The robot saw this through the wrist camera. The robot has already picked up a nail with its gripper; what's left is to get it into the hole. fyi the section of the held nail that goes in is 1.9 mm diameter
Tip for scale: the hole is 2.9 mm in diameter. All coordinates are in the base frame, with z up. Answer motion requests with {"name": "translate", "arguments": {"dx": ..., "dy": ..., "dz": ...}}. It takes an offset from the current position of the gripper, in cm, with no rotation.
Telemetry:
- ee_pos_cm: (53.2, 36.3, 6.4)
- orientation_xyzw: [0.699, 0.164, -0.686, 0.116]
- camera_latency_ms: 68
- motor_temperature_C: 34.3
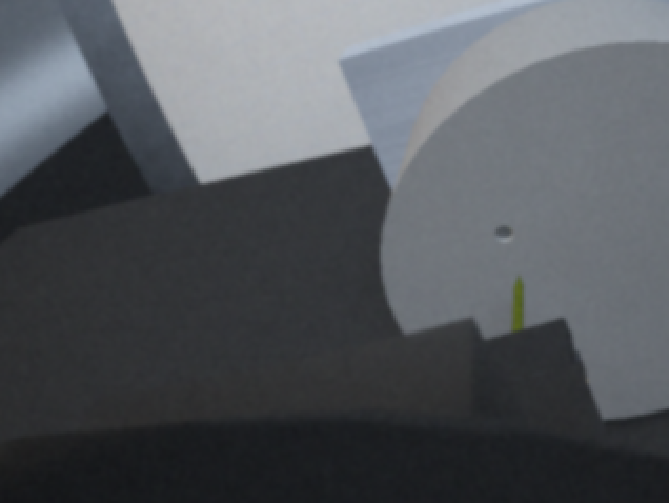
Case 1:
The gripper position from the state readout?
(53.2, 36.3, 6.4)
